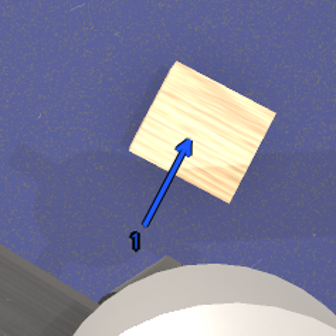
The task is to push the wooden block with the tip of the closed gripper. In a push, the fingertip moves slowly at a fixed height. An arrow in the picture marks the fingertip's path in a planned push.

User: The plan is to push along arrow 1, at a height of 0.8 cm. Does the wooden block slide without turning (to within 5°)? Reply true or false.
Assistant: true
